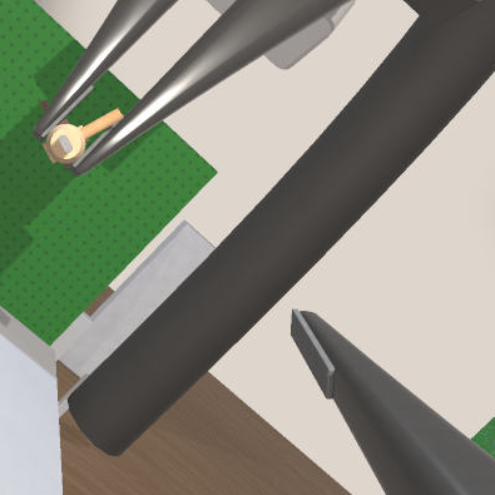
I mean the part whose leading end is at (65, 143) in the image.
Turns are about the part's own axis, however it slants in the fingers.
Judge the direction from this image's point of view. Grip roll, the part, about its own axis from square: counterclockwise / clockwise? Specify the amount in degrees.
17.2° clockwise
